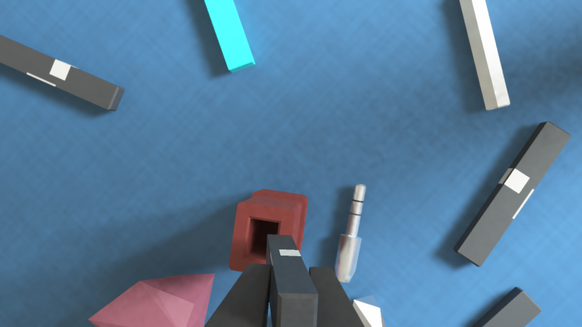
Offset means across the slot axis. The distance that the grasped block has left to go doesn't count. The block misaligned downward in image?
Yes
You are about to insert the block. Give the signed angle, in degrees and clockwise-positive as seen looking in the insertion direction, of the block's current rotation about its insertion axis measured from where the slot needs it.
-5°
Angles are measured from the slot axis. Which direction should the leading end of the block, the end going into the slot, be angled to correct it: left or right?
right
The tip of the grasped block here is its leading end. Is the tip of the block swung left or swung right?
It's swung left.
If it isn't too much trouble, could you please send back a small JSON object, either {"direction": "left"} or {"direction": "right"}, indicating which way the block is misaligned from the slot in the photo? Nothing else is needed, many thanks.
{"direction": "right"}
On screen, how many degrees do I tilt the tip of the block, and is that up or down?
2°, down
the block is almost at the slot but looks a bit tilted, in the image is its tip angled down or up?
its tip is angled up.
